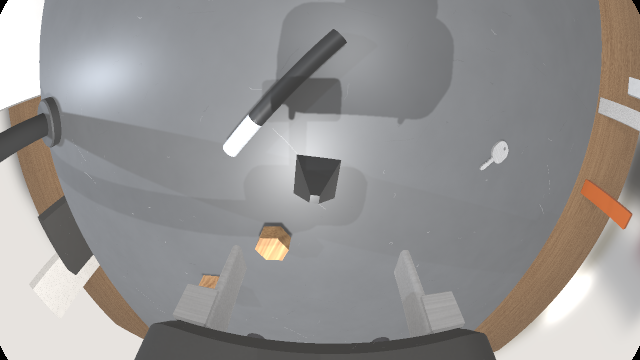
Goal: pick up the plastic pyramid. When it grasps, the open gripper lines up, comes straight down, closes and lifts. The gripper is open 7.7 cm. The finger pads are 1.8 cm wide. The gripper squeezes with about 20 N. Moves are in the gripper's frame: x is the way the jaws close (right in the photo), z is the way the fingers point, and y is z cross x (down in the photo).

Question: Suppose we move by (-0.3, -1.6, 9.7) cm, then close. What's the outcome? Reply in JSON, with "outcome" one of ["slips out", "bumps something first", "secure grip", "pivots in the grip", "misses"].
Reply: {"outcome": "misses"}

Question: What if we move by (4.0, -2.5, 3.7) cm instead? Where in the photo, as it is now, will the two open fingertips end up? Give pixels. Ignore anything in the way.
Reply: (325, 182) and (447, 185)

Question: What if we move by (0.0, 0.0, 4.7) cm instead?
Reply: (264, 207) and (379, 210)

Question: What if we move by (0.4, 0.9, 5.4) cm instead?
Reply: (273, 212) and (380, 215)

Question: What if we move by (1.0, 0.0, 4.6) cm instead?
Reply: (279, 208) and (393, 210)

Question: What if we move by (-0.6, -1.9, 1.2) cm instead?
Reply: (234, 212) and (388, 217)

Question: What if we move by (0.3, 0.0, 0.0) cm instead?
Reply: (250, 257) and (402, 260)

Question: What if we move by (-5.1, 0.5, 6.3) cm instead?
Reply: (210, 197) and (305, 202)

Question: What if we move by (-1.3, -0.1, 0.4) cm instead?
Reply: (223, 247) and (370, 255)
